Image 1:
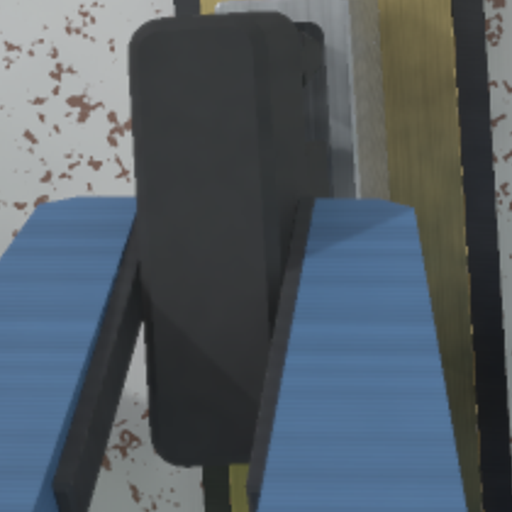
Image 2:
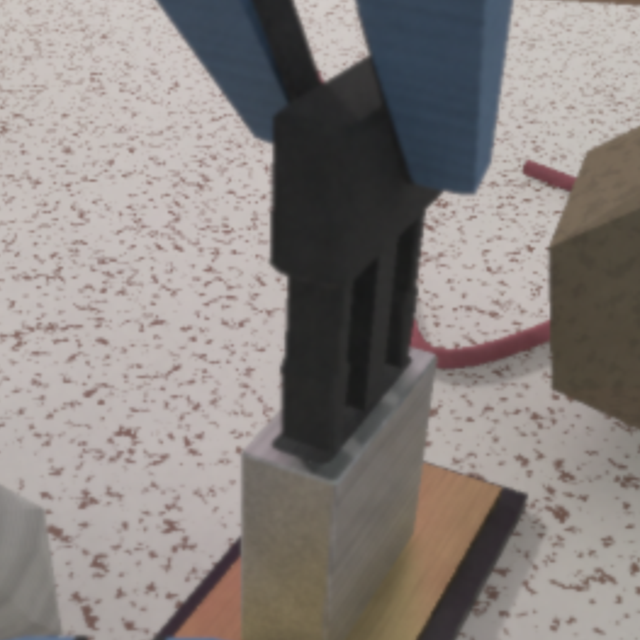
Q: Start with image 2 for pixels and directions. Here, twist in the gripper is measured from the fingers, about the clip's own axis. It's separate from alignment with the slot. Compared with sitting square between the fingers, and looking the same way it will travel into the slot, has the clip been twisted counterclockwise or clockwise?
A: counterclockwise

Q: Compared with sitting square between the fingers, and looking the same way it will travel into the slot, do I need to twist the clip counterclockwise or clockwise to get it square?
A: clockwise
